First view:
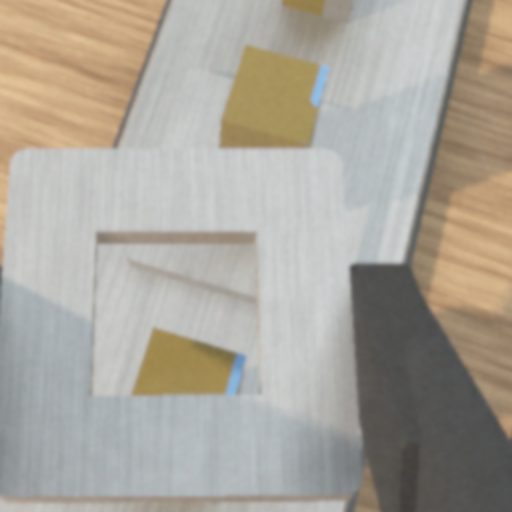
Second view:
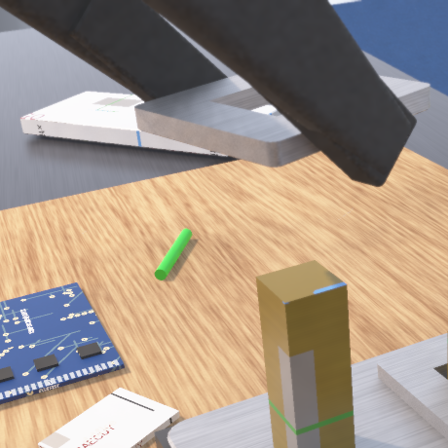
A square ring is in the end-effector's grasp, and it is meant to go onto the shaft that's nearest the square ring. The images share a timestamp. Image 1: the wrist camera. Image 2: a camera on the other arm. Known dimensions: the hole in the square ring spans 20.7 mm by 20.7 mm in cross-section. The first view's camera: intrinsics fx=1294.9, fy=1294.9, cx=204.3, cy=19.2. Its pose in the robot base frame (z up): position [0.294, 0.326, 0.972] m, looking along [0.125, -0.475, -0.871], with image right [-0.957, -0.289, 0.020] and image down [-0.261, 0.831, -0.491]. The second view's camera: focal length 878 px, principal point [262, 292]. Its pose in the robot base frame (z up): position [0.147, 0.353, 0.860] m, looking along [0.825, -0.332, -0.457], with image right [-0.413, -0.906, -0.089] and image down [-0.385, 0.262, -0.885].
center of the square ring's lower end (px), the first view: [176, 321]
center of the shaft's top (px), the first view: [185, 388]
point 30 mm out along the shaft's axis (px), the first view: [186, 333]
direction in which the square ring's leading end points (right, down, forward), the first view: [-0.02, 0.49, 0.87]
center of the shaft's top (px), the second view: [300, 280]
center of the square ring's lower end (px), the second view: [281, 118]
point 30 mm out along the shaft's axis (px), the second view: [290, 151]
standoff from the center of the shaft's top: 36.9 mm
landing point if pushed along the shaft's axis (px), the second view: [294, 279]
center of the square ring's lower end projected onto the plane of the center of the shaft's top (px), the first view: [176, 391]

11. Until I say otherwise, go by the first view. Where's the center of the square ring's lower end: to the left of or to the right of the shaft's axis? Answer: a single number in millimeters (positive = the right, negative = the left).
-1.4

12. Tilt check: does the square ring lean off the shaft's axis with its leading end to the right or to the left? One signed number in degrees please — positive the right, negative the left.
0.0

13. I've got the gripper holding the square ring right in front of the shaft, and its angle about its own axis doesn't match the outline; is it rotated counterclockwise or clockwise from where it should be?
It's rotated 17.3° counterclockwise from where it should be.

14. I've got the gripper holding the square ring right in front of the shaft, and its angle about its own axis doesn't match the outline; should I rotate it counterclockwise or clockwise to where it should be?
Rotate it 17.3° clockwise.

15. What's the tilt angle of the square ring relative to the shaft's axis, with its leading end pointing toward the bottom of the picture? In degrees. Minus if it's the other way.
0.0

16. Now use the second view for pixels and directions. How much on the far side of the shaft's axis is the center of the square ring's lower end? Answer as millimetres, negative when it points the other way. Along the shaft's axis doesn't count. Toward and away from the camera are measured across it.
0.7

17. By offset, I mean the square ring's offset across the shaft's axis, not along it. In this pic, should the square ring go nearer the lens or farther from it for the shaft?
Nearer
